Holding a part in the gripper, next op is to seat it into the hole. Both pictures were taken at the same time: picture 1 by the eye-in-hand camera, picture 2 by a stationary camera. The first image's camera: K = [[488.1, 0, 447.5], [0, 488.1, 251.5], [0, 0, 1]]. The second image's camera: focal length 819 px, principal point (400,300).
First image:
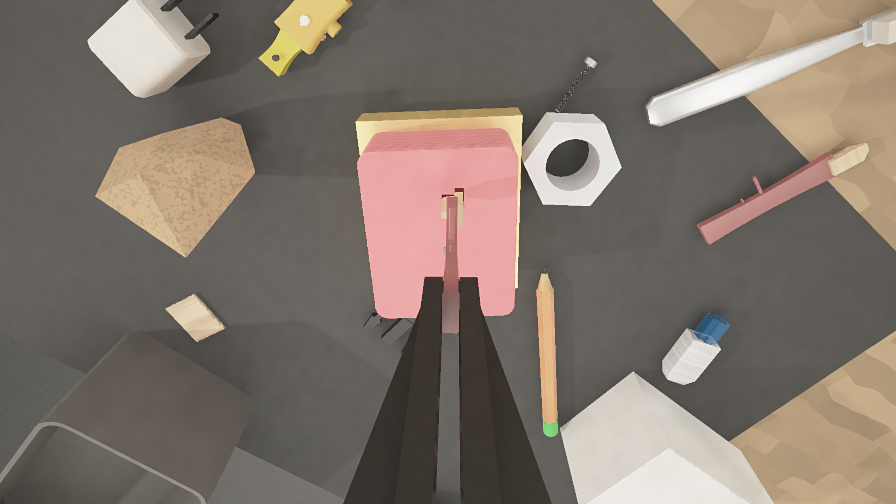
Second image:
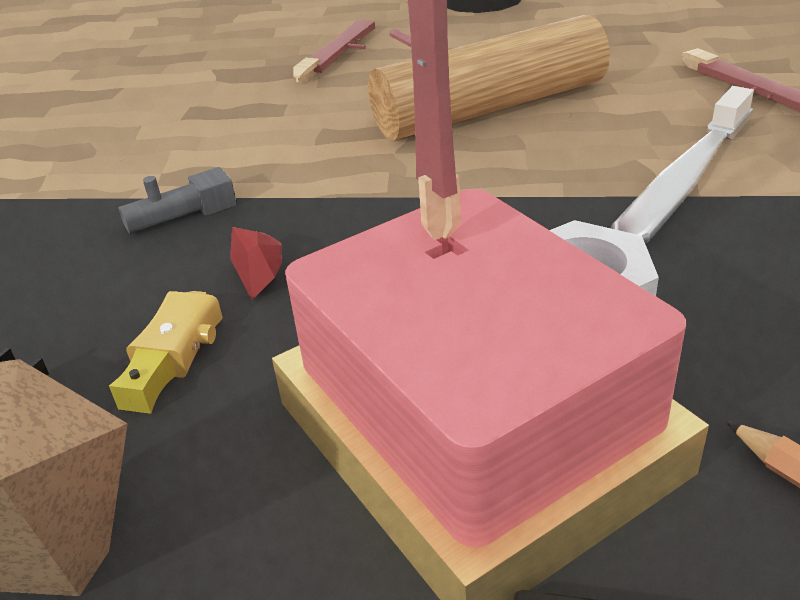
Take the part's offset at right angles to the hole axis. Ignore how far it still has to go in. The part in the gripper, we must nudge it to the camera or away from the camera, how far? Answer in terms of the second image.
To the camera, 1.4 mm.
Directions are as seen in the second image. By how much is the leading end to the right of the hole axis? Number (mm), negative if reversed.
-1.1
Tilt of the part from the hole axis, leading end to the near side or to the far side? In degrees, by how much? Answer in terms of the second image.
0 deg
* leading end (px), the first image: (452,197)
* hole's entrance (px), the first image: (452,199)
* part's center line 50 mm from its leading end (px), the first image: (451,256)
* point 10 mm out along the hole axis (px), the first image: (452,208)
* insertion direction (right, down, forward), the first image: [0.01, -0.46, 0.89]
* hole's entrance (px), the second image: (443,248)
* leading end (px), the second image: (439,236)
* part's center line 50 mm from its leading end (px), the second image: (429,43)
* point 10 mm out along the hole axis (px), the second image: (442,215)
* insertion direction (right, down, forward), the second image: [0.07, 0.79, 0.61]
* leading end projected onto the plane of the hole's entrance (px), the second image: (439,246)
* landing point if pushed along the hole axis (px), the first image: (452,194)
